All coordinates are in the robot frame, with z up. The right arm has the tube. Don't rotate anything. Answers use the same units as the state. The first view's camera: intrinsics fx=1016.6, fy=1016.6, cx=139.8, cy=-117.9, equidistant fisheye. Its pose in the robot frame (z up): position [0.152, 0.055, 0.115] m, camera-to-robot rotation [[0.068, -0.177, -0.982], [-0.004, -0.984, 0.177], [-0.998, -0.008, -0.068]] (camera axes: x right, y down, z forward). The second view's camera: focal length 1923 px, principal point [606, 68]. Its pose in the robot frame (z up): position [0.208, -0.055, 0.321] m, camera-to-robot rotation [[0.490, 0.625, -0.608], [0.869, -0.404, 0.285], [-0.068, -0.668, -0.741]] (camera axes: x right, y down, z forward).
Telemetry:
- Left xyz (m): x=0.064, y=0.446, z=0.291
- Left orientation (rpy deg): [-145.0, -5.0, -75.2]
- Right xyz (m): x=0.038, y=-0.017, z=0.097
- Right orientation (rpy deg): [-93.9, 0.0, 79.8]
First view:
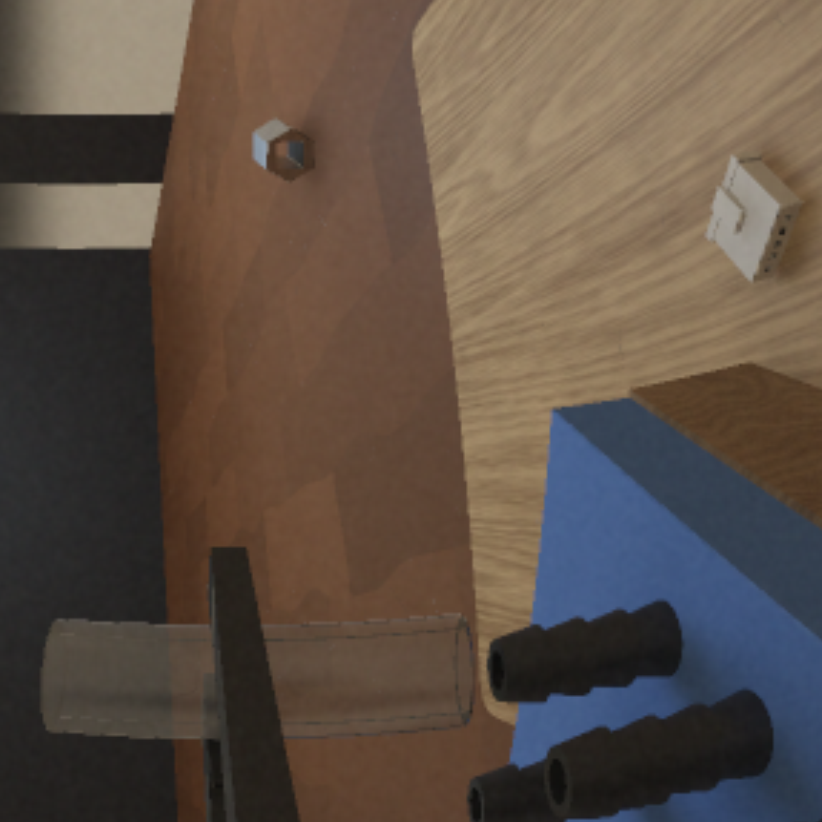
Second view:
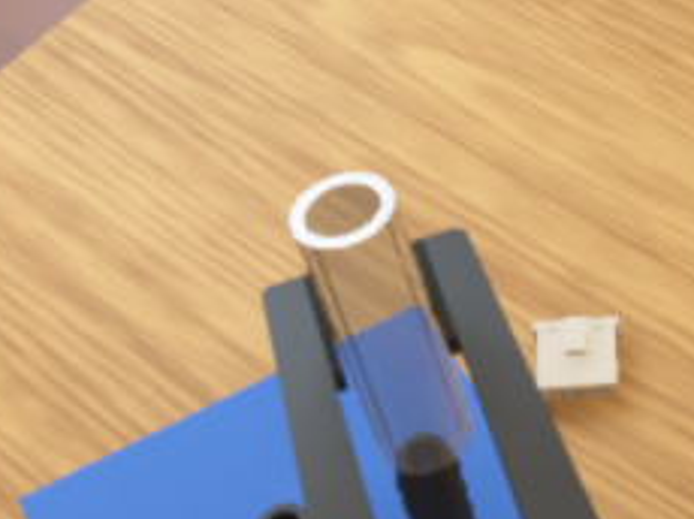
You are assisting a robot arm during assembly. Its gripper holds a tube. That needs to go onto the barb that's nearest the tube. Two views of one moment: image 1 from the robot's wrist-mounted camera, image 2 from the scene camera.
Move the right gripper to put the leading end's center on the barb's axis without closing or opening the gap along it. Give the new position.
x=0.037, y=-0.018, z=0.097
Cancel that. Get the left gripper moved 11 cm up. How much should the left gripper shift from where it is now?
x=0.000, y=0.000, z=0.110
